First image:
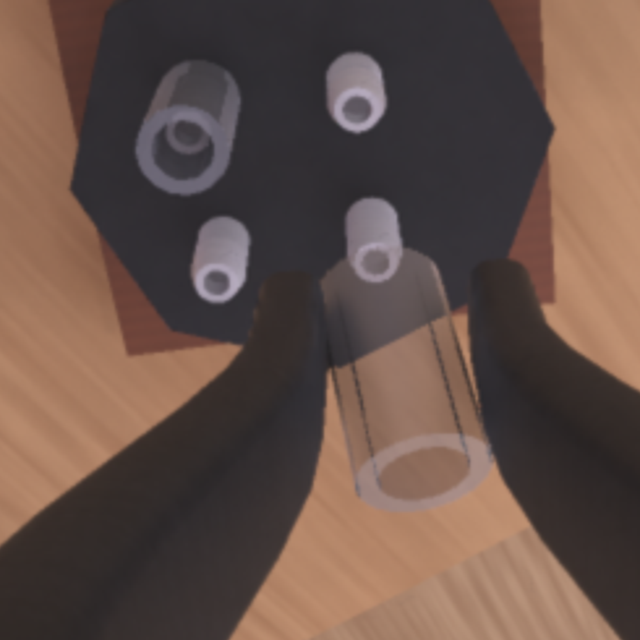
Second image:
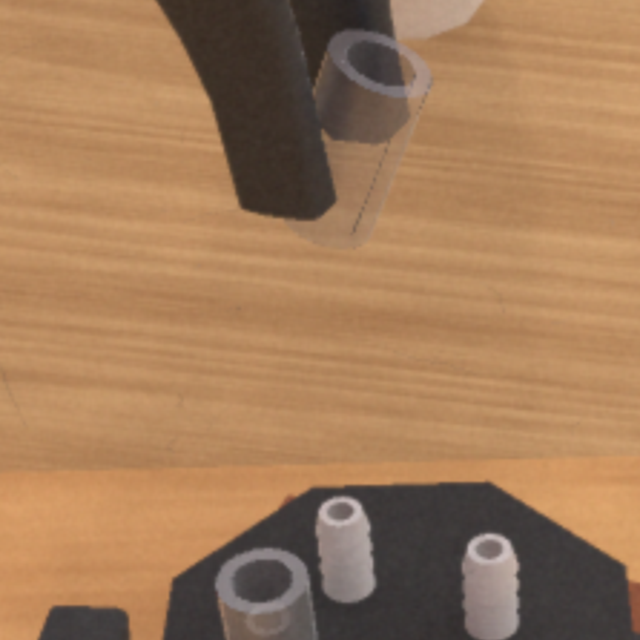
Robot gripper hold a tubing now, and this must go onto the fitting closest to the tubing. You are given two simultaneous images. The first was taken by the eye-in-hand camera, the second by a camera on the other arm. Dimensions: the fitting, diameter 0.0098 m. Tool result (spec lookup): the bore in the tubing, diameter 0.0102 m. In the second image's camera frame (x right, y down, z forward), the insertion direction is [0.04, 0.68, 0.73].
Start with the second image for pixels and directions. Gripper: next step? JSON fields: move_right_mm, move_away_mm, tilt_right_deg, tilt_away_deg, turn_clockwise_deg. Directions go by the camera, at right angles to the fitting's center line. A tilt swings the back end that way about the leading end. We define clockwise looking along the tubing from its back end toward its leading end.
{"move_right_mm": -2.6, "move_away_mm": 1.2, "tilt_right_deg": -22, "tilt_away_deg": 6, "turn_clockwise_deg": 0}
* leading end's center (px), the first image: (377, 288)
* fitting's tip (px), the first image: (357, 109)
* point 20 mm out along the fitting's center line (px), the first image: (361, 151)
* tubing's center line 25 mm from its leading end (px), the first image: (420, 460)
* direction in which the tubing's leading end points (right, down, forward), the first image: [-0.22, -0.77, 0.59]
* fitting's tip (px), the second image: (340, 511)
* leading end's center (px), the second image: (324, 216)
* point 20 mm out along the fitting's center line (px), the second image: (330, 422)
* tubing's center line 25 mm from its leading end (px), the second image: (376, 74)
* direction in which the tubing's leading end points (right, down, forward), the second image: [-0.34, 0.60, 0.72]
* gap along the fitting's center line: 60.0 mm
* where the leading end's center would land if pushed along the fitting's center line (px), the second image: (355, 514)
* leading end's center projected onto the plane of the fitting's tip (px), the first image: (360, 125)
